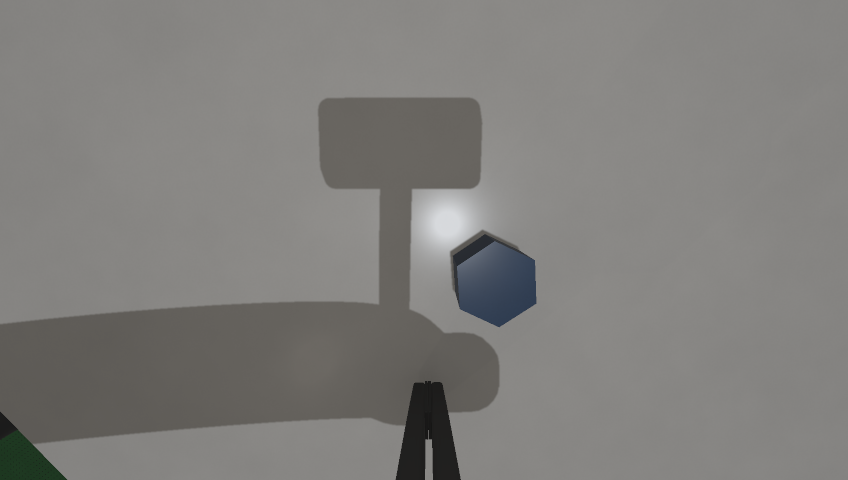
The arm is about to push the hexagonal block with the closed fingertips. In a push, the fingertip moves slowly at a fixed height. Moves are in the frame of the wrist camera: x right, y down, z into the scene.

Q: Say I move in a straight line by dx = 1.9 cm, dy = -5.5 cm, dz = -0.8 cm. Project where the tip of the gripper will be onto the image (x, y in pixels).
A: [467, 286]

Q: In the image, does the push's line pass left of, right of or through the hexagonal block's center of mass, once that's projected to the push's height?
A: Left of it

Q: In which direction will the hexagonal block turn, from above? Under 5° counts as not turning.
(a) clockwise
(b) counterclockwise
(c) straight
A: a
